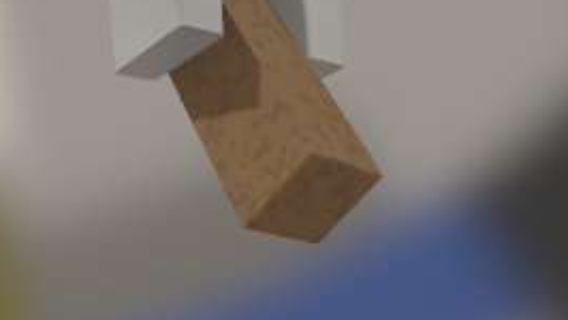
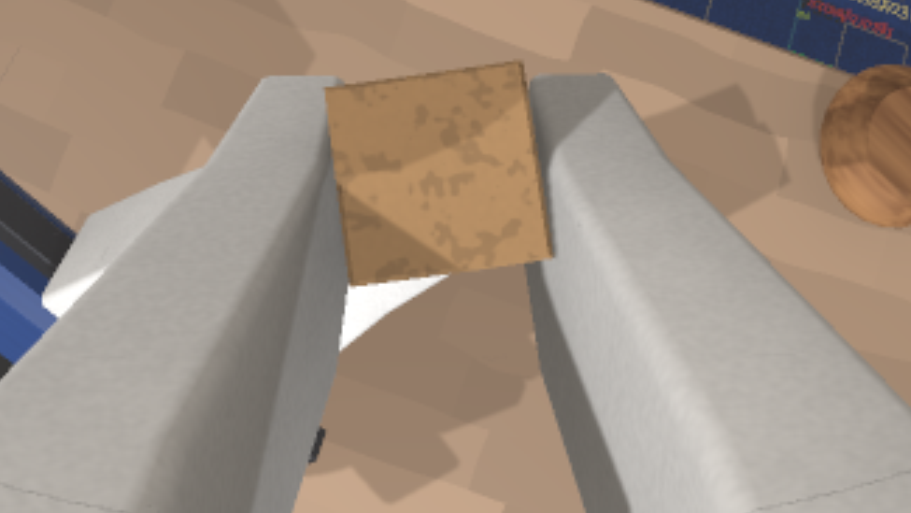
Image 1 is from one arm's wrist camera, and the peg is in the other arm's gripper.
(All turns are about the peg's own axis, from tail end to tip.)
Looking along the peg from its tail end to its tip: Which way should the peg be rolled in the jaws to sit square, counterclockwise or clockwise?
Clockwise

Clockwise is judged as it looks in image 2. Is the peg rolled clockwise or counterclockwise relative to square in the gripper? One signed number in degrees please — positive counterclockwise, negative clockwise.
8
